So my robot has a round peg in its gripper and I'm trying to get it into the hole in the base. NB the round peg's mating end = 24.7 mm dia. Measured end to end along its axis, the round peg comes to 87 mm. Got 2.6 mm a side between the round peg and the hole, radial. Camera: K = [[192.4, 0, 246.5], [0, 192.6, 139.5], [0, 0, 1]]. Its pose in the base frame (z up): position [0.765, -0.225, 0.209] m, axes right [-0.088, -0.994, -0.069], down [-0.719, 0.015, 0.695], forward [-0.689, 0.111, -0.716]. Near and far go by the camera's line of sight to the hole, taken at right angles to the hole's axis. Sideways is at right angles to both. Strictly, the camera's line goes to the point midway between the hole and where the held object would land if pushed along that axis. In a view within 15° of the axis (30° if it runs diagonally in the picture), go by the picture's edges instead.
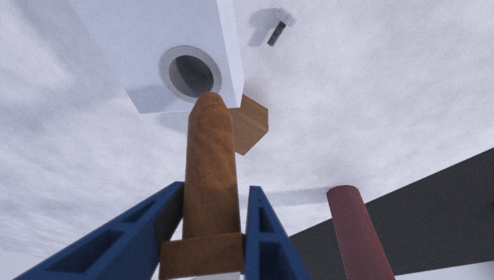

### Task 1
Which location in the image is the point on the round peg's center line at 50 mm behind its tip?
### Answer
(211, 180)
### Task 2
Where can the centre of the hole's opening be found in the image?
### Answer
(191, 78)
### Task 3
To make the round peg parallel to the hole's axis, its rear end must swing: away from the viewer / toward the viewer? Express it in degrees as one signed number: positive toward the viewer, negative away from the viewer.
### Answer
9.8
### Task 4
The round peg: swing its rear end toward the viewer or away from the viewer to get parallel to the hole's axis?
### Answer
Toward
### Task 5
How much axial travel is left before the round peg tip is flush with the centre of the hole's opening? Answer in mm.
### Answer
19.2 mm
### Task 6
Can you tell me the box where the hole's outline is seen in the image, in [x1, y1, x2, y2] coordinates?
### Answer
[168, 55, 213, 97]
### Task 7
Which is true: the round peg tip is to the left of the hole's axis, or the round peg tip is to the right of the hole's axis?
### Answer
Right
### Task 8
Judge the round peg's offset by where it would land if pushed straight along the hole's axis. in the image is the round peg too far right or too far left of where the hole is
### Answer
too far right
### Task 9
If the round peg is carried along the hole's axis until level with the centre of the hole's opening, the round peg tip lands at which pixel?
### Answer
(216, 84)
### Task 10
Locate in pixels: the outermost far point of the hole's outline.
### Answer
(184, 94)
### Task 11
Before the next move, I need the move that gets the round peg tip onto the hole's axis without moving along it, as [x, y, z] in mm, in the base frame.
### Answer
[5.6, 15.8, 0.0]
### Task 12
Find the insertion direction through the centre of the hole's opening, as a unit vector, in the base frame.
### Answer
[0.00, 0.00, -1.00]
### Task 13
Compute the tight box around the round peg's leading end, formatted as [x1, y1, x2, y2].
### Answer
[198, 91, 222, 107]
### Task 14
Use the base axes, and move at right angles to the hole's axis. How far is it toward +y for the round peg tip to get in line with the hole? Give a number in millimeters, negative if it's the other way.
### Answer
15.8
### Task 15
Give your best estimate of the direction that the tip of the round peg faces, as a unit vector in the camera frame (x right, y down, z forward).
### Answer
[-0.10, -0.87, 0.48]
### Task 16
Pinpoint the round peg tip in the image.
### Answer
(210, 100)
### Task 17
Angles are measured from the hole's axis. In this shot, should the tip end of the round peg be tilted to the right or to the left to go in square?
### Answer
It should be tilted to the right.
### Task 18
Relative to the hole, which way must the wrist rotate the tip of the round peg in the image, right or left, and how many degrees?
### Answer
Right, 17.1 degrees
